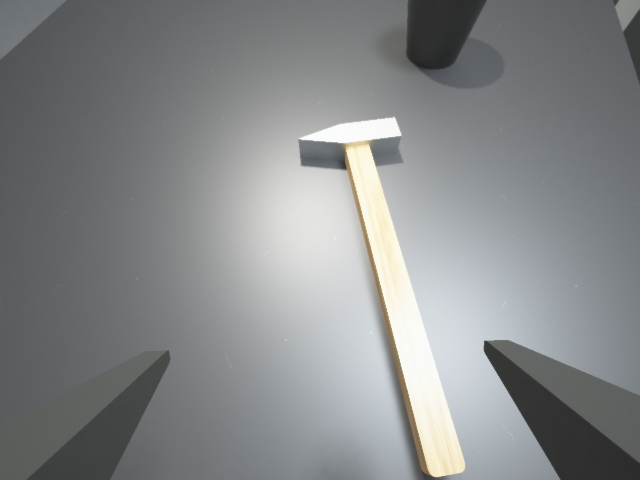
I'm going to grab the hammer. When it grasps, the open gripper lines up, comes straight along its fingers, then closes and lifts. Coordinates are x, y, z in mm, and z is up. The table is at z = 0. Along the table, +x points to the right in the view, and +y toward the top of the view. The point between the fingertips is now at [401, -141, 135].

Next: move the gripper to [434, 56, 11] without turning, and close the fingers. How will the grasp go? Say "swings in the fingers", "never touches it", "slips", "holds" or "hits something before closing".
holds

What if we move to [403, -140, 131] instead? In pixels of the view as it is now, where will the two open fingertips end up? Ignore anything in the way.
[182, 356] and [486, 346]

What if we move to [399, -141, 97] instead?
[200, 373] and [444, 366]
